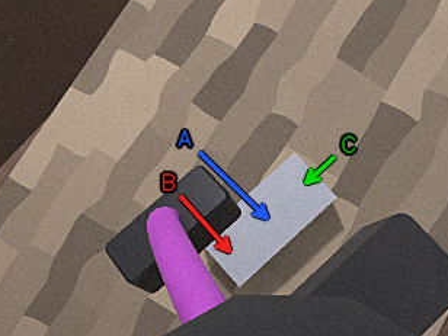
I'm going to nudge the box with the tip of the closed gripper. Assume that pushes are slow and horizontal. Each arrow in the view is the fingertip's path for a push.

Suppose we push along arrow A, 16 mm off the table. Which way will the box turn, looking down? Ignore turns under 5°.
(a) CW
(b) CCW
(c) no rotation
c
